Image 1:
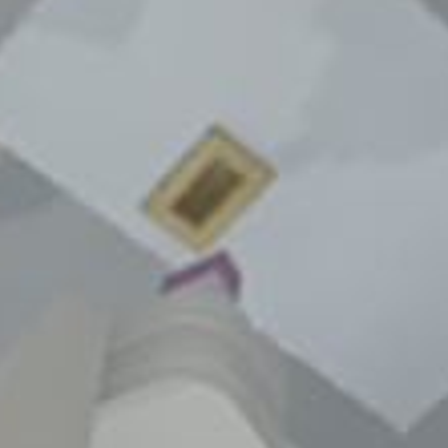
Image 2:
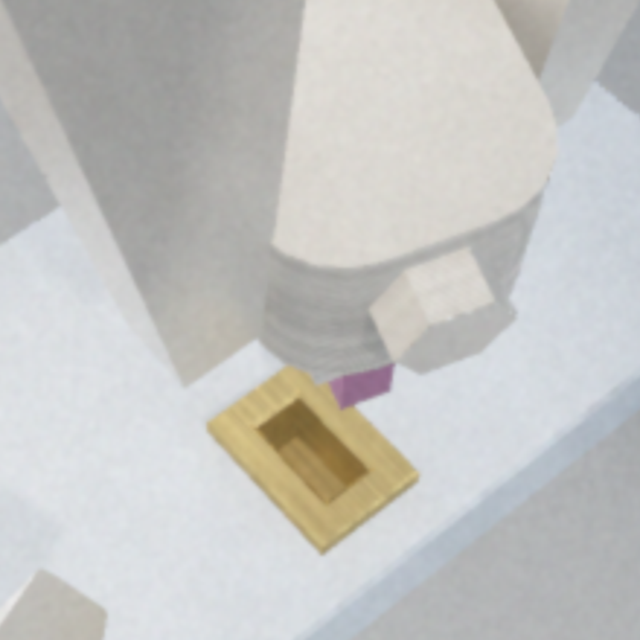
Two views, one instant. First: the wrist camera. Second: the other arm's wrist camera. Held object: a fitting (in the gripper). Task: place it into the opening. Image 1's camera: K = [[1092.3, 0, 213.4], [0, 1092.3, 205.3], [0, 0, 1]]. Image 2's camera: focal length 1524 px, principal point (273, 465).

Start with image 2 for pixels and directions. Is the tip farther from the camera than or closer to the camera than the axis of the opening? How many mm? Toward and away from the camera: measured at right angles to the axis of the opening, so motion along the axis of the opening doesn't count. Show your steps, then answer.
Image 2: tip at (343, 354), opening at (312, 445)
Image 1: tip at (203, 274), opening at (207, 195)
Let g be the gap along the axis, d the offset away from image 2's camera, and s the offset to the right in image 2
s ≈ 2.4 mm
In image 2 it looks 8.6 mm out along the axis: 0.47 g + 0.88 d - 0.01 s = 8.6
In image 1 it looks -1.0 mm across the axis (right is positive): 1.0 d + 0.06 s = -1.0
Solving: g = 20.5 mm, d = -1.1 mm
Answer: 1.1 mm closer

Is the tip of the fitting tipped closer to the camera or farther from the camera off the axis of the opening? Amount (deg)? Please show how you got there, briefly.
Tip at (343, 354)
30 mm back along its center line: (359, 186)
If it were straight, that would be at (359, 145)
The difference has a component of 39.0 px closer to the camera
At about 10.62 px/mm, that's 39.0 / 10.62 = 3.7 mm
Its tail end leans asin(3.7 / 30) = 7° that way, so its tip points farther from the camera
Answer: 7° farther

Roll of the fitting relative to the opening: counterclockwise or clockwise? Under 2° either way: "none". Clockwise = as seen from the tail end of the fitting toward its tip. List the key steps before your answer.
Across its tip, its midline runs from (319, 363) to (366, 346)
Matched to the opening, that would run from (323, 369) to (362, 340)
So it's rolled about 18° clockwise
Answer: clockwise

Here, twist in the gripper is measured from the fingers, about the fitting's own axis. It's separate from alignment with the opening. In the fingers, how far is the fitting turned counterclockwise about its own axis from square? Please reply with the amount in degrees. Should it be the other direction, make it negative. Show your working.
Across its tip, its midline runs from (319, 363) to (366, 346)
Square in the fingers, that would run from (323, 369) to (362, 340)
So it's rolled about 18° clockwise
Answer: -18

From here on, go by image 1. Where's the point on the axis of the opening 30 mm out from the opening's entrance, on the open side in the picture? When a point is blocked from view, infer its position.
(211, 294)

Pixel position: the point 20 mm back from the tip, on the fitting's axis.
(187, 356)

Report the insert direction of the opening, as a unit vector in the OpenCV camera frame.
[-0.02, -0.46, 0.89]

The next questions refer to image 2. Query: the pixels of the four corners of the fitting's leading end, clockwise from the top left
(299, 318), (345, 301), (387, 392), (340, 409)

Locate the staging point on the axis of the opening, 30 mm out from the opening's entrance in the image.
(320, 283)

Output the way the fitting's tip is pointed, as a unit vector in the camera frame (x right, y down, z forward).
[0.00, 0.35, 0.94]

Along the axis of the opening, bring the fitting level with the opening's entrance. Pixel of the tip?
(335, 456)

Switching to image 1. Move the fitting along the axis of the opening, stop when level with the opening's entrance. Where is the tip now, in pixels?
(201, 209)

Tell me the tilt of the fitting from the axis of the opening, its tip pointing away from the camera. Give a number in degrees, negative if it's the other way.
-1

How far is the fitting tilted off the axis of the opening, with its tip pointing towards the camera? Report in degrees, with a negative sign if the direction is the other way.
1
